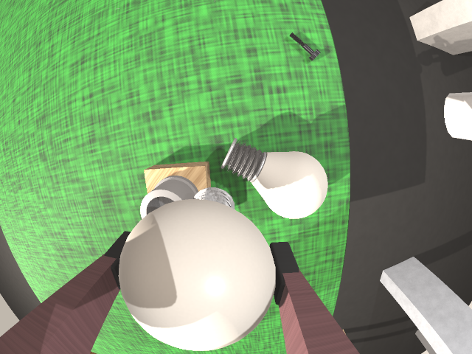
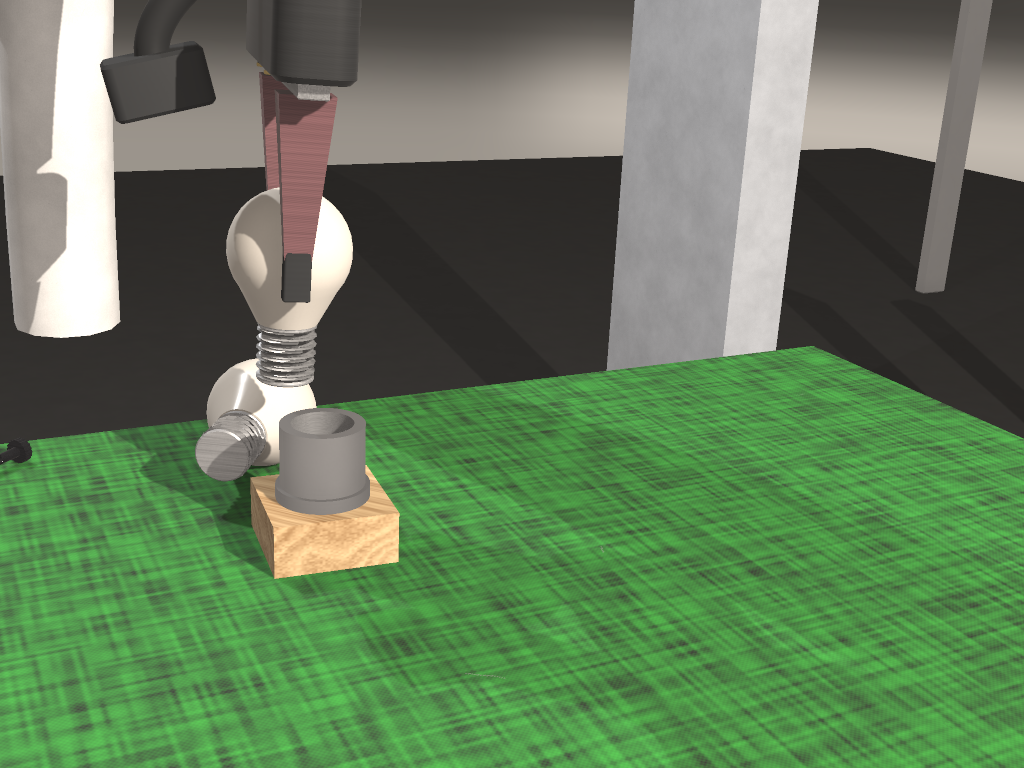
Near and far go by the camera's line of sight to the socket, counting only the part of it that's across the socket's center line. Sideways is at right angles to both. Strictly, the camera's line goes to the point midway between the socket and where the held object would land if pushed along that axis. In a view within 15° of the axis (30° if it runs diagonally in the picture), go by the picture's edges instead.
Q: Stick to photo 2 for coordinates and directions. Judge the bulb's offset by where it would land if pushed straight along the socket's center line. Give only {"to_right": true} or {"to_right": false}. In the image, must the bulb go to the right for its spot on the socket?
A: {"to_right": true}
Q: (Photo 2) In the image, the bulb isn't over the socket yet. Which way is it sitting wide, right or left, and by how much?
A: Left, 15.7 mm
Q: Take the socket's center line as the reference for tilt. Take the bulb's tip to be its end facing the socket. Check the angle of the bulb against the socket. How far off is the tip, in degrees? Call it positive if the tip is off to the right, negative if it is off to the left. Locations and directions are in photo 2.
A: -3°
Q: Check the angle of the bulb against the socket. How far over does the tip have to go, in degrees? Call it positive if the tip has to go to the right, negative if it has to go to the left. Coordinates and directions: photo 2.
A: +3°
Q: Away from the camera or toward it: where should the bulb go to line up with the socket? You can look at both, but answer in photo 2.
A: Toward it
